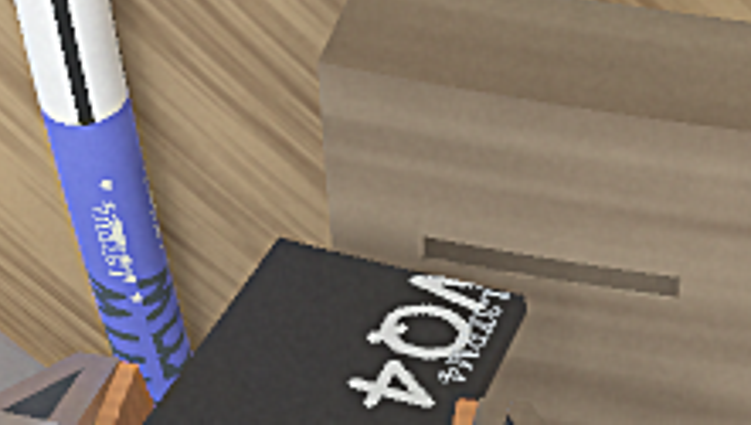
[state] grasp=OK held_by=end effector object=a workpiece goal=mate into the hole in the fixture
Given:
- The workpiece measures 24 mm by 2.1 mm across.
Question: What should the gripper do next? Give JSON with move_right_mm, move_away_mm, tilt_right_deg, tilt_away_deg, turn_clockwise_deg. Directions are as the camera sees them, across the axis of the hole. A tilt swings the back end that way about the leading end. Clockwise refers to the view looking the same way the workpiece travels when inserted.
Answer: {"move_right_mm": 13.1, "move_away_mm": 5.3, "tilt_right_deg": 10, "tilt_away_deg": 0, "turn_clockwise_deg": 7}
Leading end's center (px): (399, 273)
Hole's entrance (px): (548, 270)
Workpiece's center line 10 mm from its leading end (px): (353, 349)
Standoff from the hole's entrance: 10.2 mm
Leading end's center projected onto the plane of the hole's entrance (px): (426, 196)
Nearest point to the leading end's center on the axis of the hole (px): (530, 348)
